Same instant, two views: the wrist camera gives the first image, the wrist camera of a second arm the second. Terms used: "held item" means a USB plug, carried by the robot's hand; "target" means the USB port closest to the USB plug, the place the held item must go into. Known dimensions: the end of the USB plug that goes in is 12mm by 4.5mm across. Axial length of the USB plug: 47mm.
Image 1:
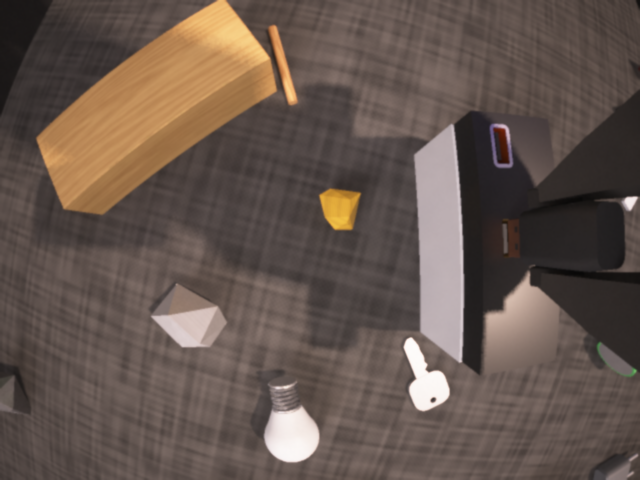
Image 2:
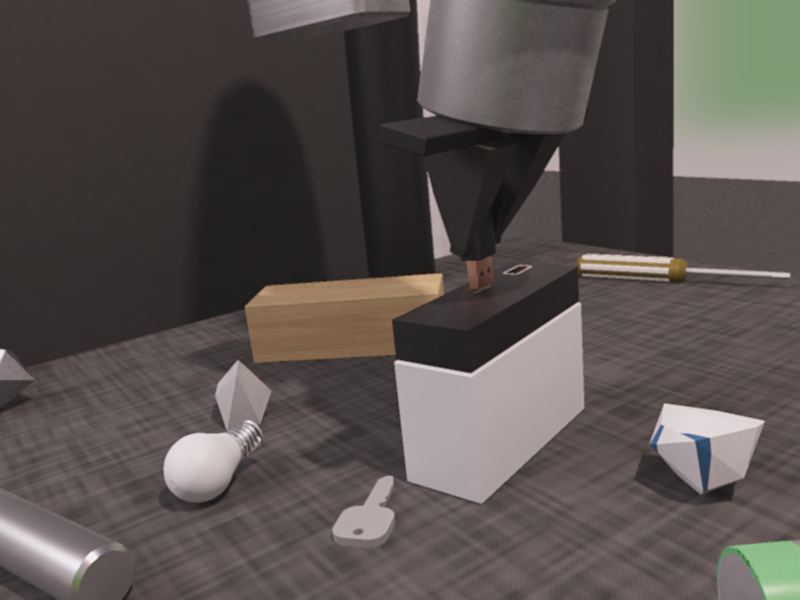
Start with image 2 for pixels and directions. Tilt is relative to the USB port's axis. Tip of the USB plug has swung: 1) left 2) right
2
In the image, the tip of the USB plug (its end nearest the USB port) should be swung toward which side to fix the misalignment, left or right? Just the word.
left
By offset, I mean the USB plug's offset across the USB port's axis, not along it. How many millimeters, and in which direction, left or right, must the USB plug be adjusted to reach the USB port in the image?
0.9 mm, left
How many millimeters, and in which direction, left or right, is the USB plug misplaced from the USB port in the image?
0.9 mm, right
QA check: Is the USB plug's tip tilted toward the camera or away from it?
The tip is tilted 2° toward the camera.
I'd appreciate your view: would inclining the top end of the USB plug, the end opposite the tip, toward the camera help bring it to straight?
Yes
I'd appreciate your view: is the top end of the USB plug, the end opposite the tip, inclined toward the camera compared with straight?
No
